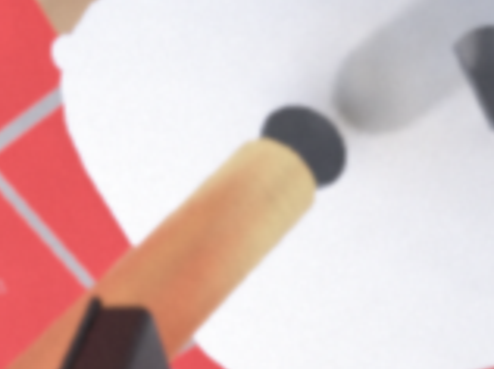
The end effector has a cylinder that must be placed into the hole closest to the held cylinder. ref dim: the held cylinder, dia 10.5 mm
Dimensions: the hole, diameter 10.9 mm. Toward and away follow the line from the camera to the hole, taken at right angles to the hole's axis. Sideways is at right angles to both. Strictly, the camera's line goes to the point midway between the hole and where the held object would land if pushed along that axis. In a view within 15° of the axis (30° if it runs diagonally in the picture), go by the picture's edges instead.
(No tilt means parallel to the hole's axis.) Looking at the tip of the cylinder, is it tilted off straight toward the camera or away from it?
Toward

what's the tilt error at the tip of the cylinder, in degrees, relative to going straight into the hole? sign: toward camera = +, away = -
+14°
